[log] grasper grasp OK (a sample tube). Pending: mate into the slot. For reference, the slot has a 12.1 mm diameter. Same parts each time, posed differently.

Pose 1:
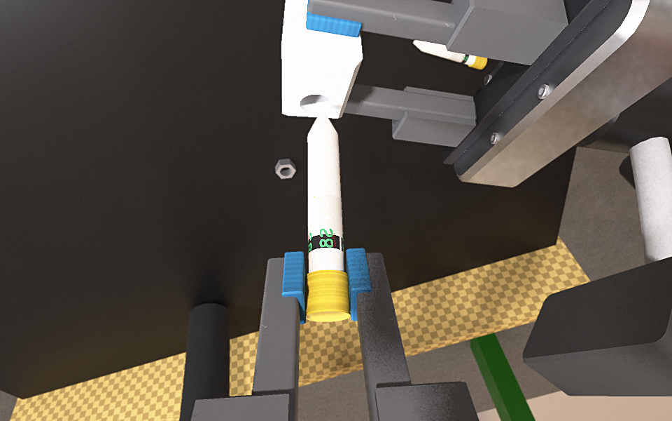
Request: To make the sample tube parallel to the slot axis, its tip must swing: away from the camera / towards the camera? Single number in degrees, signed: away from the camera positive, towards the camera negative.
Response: -7
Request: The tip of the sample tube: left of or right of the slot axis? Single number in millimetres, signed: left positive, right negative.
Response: -2.5
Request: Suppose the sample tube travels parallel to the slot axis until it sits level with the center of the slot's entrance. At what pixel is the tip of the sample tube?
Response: [321, 103]

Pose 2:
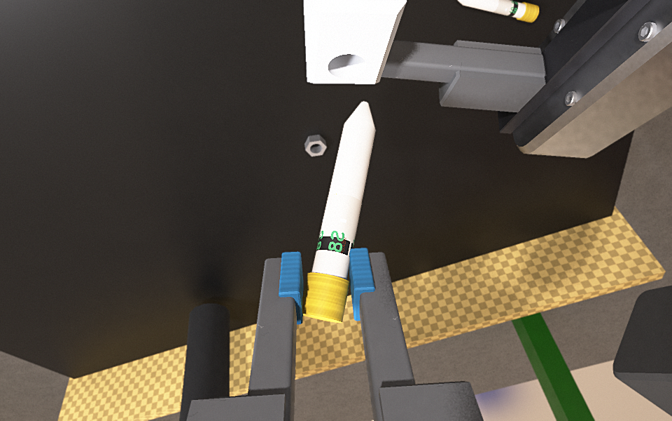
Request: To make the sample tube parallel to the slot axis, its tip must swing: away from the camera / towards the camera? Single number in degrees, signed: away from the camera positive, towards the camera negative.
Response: -3
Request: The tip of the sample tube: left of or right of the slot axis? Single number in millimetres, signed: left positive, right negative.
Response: -4.9
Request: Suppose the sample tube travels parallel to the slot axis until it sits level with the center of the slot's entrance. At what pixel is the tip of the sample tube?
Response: [364, 102]

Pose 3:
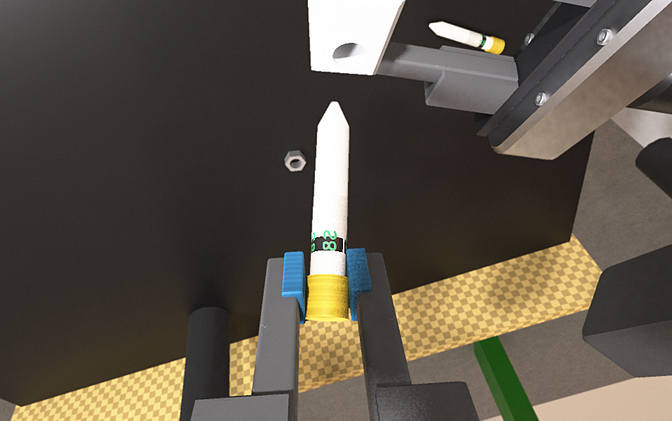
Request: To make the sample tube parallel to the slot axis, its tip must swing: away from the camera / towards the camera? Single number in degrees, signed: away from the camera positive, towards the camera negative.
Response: 1
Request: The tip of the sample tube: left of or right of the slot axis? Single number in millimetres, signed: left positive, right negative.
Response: 6.8
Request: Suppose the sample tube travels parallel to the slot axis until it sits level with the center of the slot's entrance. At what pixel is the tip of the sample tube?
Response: [332, 78]

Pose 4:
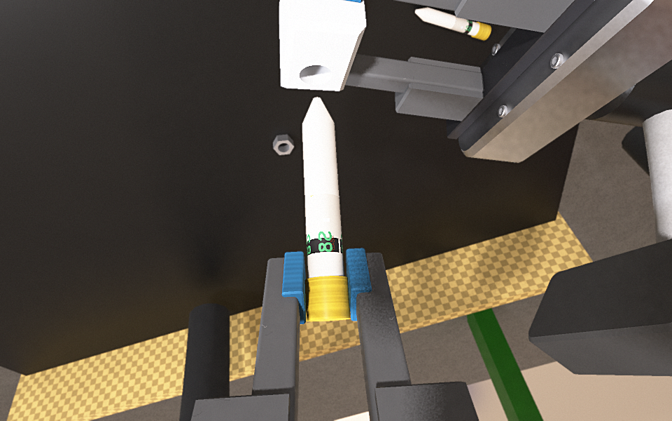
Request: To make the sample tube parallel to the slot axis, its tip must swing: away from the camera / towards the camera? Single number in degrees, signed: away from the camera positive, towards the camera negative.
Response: 0
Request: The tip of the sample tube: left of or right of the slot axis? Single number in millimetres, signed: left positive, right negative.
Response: 0.0
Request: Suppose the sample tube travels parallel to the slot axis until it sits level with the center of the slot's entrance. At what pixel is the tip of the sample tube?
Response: [315, 75]

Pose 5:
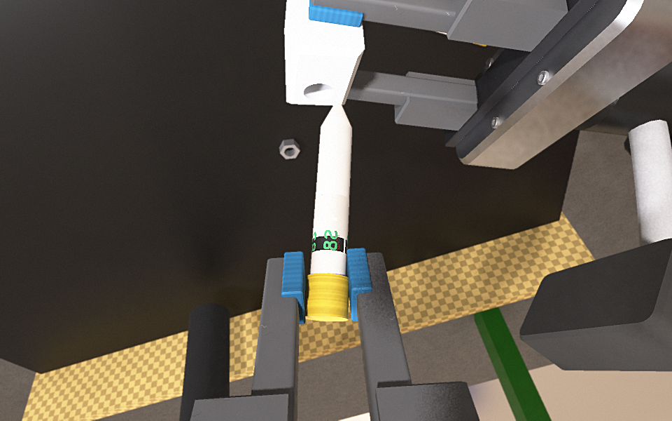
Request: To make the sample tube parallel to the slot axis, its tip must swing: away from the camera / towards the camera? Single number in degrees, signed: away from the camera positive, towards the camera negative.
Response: -4
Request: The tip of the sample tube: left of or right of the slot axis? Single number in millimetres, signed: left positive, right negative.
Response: -7.0
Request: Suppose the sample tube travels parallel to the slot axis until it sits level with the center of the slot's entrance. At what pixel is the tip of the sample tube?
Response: [336, 79]

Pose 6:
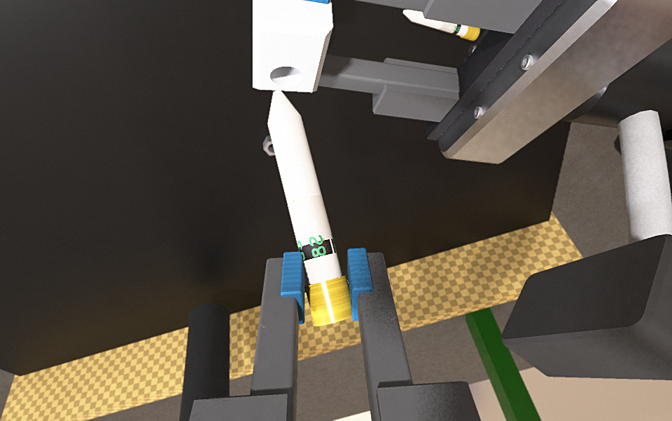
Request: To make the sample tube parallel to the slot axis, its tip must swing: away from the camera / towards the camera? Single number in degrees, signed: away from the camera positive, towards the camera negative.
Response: 8
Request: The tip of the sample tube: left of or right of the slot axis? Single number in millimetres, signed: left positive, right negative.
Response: 3.3
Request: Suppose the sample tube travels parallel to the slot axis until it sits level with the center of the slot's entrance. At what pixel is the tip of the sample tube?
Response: [276, 60]

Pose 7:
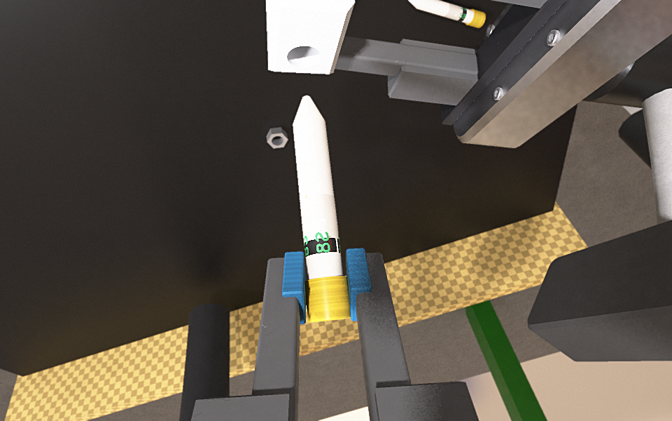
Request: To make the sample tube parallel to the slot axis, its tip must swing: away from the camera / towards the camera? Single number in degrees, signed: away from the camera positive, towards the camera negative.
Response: 1
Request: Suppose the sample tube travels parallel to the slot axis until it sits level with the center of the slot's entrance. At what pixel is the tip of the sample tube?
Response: [304, 65]
